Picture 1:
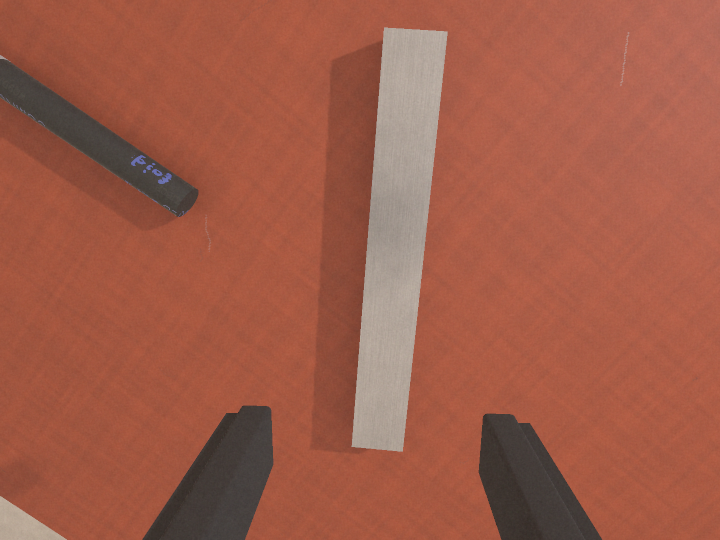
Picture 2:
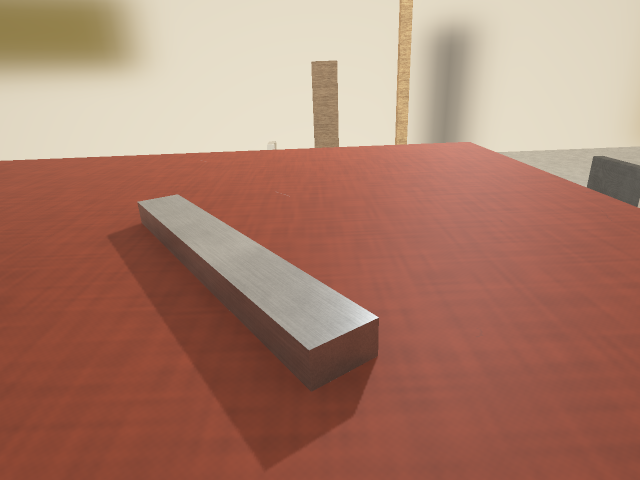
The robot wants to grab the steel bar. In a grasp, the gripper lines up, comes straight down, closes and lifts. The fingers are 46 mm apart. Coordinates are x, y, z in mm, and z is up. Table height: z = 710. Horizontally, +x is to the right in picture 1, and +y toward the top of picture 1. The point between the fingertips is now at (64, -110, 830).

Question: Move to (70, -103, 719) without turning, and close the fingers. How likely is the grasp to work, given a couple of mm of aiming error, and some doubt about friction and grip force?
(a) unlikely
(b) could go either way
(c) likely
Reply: c

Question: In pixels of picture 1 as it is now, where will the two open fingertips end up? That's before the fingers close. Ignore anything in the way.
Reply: (342, 286) and (438, 288)

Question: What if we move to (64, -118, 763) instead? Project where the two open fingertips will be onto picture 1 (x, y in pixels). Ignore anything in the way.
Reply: (317, 350) and (437, 353)

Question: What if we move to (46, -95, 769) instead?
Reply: (262, 297) and (389, 299)

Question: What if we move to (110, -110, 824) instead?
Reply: (471, 425) and (674, 432)

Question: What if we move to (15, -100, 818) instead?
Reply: (90, 368) and (269, 374)

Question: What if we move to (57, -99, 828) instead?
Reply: (240, 385) and (446, 392)

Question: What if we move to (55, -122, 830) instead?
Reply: (237, 483) and (437, 491)

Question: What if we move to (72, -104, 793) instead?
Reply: (328, 346) and (479, 350)
